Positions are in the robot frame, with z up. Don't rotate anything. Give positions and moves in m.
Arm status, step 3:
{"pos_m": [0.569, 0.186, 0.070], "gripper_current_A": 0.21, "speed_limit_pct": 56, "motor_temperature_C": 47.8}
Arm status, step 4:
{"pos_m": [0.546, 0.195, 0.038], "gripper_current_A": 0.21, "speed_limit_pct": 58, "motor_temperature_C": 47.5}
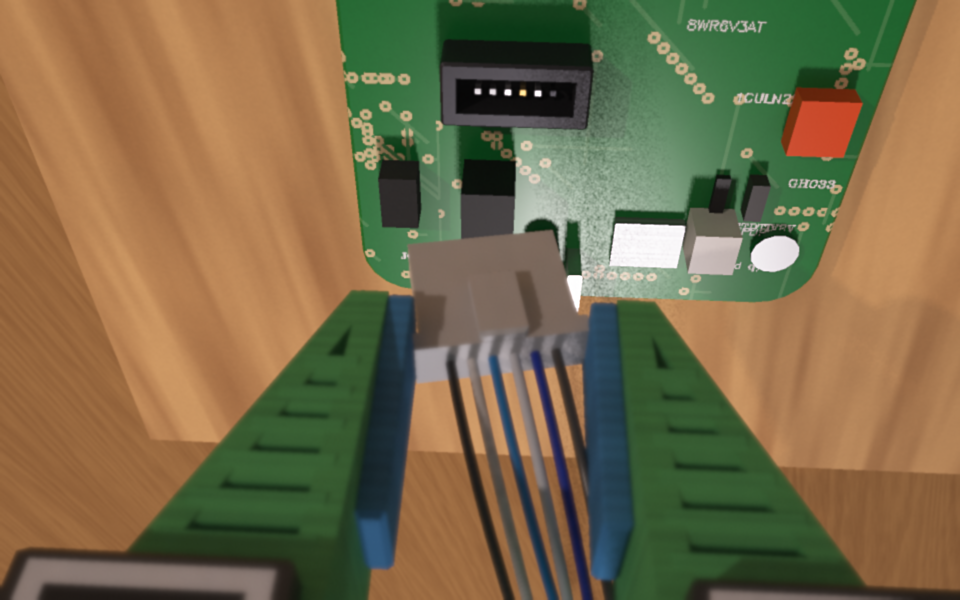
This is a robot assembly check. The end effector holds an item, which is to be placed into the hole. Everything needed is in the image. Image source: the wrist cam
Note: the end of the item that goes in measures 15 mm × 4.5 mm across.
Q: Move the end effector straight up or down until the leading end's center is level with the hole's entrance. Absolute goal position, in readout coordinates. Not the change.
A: [0.546, 0.195, 0.006]
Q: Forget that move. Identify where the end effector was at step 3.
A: [0.569, 0.186, 0.070]
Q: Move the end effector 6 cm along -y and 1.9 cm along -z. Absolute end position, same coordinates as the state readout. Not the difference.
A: [0.546, 0.135, 0.019]
